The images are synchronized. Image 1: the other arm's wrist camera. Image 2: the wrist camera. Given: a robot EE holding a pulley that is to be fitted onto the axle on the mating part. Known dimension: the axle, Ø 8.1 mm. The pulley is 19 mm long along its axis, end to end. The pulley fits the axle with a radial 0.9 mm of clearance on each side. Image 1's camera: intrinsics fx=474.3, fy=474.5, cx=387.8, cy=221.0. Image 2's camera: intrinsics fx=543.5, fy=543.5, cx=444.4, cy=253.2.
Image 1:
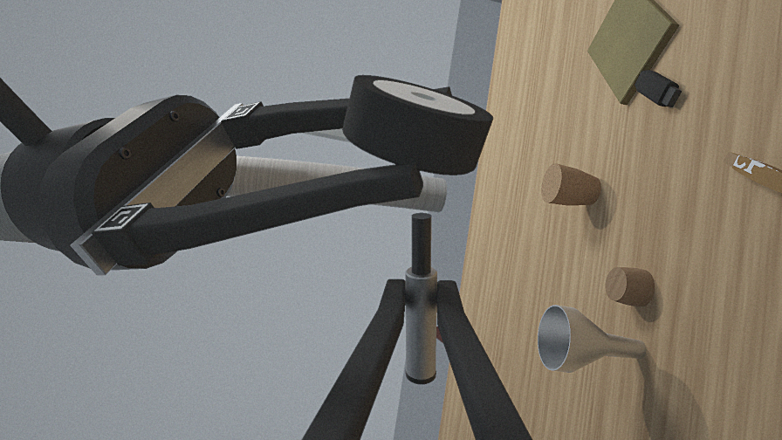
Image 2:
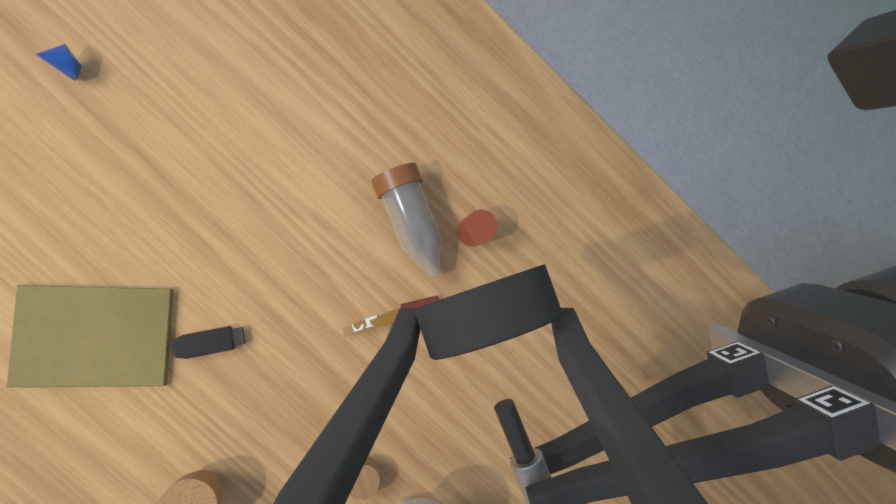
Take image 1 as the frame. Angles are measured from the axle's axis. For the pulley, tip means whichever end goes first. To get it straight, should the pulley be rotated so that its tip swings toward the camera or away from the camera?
Toward the camera
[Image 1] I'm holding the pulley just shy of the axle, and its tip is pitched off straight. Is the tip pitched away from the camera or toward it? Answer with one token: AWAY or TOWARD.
AWAY
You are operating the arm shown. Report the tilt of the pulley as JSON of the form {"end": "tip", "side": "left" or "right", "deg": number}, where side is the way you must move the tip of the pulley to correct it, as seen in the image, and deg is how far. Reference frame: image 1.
{"end": "tip", "side": "right", "deg": 16}
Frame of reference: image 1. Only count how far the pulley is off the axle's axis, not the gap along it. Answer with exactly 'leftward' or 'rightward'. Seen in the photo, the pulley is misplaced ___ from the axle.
leftward
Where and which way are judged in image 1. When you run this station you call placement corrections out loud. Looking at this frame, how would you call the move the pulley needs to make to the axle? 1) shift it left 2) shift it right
2
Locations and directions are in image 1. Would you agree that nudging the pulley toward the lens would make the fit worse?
Yes
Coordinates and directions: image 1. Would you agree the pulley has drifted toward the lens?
Yes
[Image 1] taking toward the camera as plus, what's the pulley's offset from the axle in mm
+7 mm
